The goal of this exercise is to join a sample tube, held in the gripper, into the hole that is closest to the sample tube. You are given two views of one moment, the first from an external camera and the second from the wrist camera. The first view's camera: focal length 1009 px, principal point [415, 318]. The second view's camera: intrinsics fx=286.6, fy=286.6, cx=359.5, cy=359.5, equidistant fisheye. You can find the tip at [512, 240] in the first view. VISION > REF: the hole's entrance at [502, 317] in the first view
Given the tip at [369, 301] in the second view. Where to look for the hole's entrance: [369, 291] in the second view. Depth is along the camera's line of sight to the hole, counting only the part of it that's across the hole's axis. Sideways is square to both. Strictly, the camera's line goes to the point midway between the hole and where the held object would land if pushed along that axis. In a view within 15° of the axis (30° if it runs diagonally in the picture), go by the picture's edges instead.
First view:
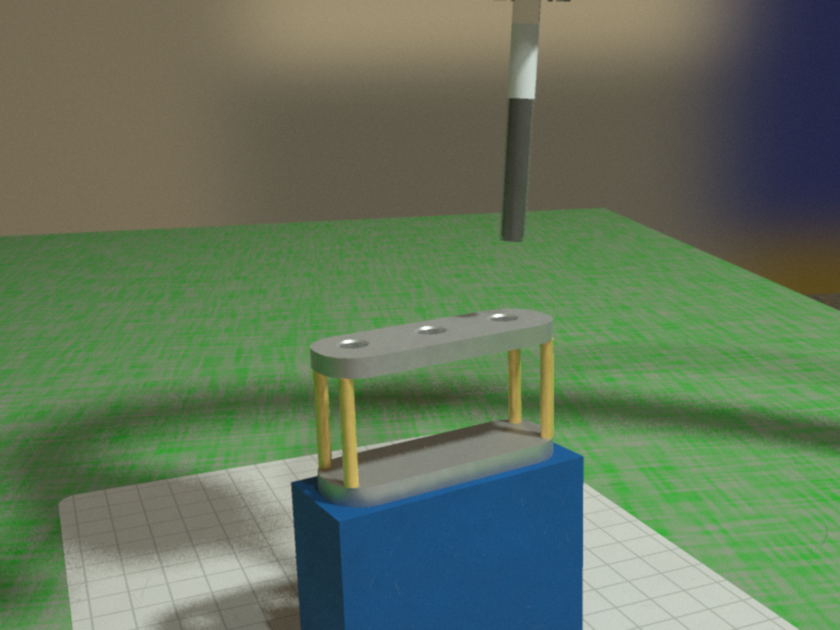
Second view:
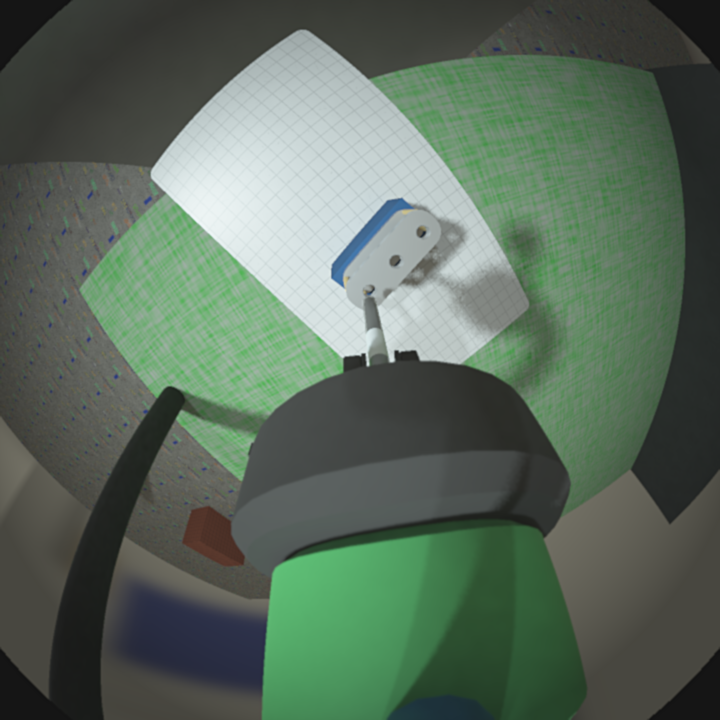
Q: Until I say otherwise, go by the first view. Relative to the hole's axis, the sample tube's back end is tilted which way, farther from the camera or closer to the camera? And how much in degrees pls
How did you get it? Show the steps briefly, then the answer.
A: If it were straight, the sample tube would be seen about 81° from end-on
It's seen about 83° from end-on
Its back end leans 83 - 81 = 2° farther from the camera, so its tip points closer to the camera
Answer: farther, 2 degrees
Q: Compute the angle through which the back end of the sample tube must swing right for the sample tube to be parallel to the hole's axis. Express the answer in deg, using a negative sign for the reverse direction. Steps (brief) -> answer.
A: Tip at [512, 240]
50 mm back along its center line: [520, 100]
If it were straight, that would be at [510, 100]
The difference has a component of 10.4 px right
At about 2.83 px/mm, that's 10.4 / 2.83 = 3.7 mm
Its back end leans asin(3.7 / 50) = 4° that way, so its tip points left
Answer: -4
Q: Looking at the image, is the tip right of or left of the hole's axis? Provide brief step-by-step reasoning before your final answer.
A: Tip at [512, 240], hole at [502, 317]
Gap along the axis ≈ 29.7 mm
Pushed straight in, it lands at [513, 319]
Its miss has a component of 10.3 px right
Scale that way ≈ 2.69 px/mm
Offset = 10.3 / 2.69 = 3.8 mm
Answer: right
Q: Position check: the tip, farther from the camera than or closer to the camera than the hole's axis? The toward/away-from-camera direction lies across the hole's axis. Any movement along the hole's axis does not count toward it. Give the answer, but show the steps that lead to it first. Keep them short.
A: The first view: tip at [512, 240], hole at [502, 317]
The second view: tip at [369, 301], hole at [369, 291]
Let g be the gap along the axis, d the offset away from the first view's camera, and s the offset to the right in the first view
s ≈ 3.8 mm
In the first view it looks 28.3 mm out along the axis: 0.97 g + 0.23 d = 28.3
In the second view it looks 6.2 mm out along the axis: 0.3 g + 0.94 d - 0.15 s = 6.2
Solving: g = 29.7 mm, d = -2.3 mm
Answer: closer
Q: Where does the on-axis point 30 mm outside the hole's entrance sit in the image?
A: [501, 238]
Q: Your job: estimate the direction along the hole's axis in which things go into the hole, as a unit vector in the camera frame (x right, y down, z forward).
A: [0.03, 0.97, 0.23]
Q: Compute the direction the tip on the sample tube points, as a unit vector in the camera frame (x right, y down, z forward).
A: [-0.04, 0.98, 0.20]
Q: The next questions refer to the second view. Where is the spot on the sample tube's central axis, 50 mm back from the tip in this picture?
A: [374, 335]
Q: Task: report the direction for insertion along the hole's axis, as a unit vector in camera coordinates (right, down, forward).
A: [-0.09, -0.49, 0.86]
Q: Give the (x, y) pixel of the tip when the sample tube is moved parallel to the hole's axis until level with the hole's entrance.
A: [364, 289]
